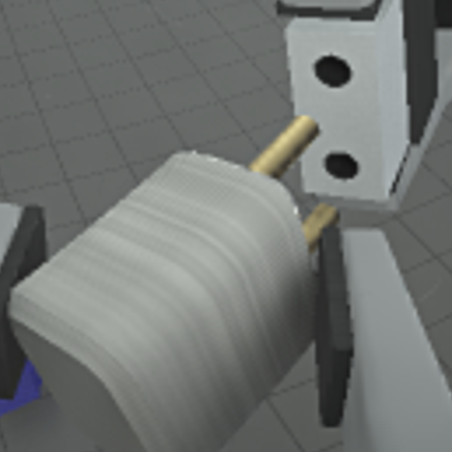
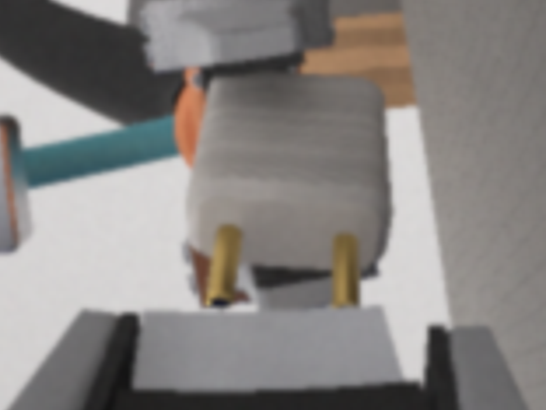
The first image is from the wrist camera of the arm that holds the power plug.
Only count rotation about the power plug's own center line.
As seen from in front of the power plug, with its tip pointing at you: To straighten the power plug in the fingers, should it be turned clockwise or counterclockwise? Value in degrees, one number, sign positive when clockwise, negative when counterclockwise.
-17
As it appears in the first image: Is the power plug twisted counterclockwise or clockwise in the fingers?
Counterclockwise
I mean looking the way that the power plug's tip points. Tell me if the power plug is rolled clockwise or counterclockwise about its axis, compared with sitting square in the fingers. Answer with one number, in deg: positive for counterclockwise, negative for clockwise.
17
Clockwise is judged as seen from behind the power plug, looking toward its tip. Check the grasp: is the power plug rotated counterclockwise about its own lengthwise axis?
Yes
